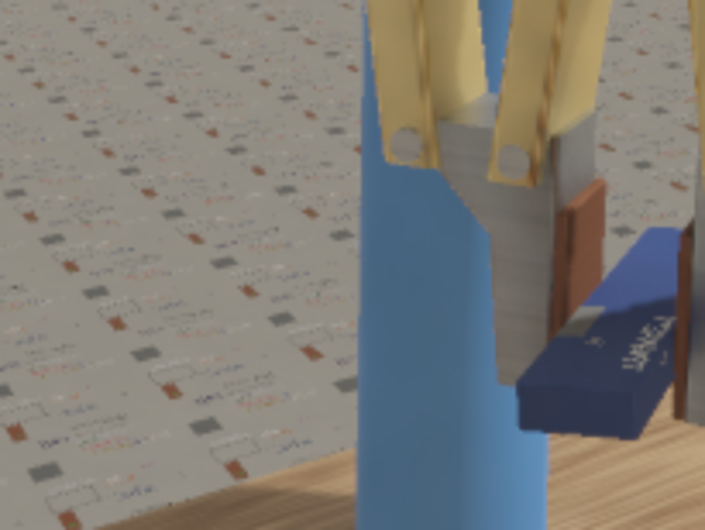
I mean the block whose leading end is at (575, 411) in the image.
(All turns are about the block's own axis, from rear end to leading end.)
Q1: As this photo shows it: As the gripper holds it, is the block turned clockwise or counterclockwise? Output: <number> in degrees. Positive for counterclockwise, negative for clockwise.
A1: 6

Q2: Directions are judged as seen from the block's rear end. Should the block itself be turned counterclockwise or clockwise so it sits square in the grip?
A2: Counterclockwise

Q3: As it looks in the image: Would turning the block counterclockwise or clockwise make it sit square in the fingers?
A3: Clockwise
